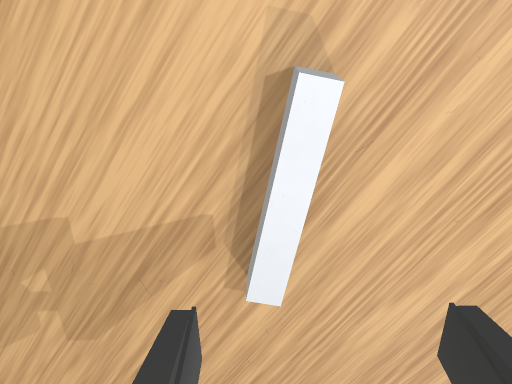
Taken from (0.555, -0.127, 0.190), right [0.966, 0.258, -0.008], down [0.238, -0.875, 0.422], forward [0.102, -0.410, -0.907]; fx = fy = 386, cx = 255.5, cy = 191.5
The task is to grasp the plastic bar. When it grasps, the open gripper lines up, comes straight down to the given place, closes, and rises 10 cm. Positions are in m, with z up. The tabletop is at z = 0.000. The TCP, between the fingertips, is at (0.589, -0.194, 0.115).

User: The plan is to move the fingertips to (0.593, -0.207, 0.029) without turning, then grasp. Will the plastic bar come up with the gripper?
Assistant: No.

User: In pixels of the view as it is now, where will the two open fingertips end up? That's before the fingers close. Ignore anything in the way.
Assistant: (228, 217) and (359, 214)

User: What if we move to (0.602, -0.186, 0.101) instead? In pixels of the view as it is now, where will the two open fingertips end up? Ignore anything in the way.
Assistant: (255, 284) and (475, 280)

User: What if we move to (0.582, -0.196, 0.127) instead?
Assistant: (158, 369) and (430, 365)

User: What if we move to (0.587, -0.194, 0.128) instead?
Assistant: (180, 375) and (458, 372)
